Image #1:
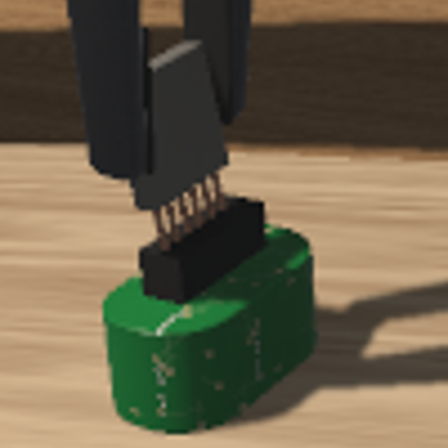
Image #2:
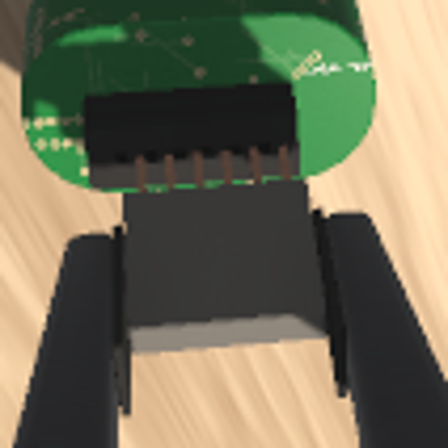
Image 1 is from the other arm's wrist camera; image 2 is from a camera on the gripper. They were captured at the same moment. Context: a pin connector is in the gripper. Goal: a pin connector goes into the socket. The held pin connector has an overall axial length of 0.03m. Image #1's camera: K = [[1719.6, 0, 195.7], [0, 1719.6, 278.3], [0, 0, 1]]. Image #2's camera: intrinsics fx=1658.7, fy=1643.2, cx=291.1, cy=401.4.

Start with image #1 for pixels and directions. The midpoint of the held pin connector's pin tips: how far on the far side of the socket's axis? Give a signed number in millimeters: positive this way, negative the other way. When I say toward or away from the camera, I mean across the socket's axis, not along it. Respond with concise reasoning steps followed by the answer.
Image #1: tip at (194, 228), socket at (202, 225)
Image #2: tip at (211, 154), socket at (193, 154)
Let g be the gap along the axis, d the offset away from image #1's camera, and s the offset to the right in image #1
s ≈ -1.5 mm
In image #1 it looks -0.5 mm out along the axis: 0.91 g + 0.41 d = -0.5
In image #2 it looks 2.2 mm across the axis (right is positive): -0.79 d - 0.61 s = 2.2
Solving: g = 0.2 mm, d = -1.6 mm
Answer: -1.6
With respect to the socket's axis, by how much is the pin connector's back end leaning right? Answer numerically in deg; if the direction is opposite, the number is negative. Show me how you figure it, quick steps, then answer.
Tip at (194, 228)
30 mm back along its center line: (155, 63)
If it were straight, that would be at (179, 64)
The difference has a component of 24.4 px left
At about 6.01 px/mm, that's 24.4 / 6.01 = 4.1 mm
Its back end leans asin(4.1 / 30) = 8° that way, so its tip points right
Answer: -8
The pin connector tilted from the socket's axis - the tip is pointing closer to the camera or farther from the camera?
Closer
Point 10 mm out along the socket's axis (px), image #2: (196, 199)
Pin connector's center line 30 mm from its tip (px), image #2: (228, 334)
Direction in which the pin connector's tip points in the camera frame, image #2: [-0.09, -0.77, 0.63]
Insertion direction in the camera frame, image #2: [-0.09, -0.65, 0.75]
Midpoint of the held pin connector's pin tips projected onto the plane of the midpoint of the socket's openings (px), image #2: (211, 153)
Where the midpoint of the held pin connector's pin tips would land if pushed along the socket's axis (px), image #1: (194, 230)
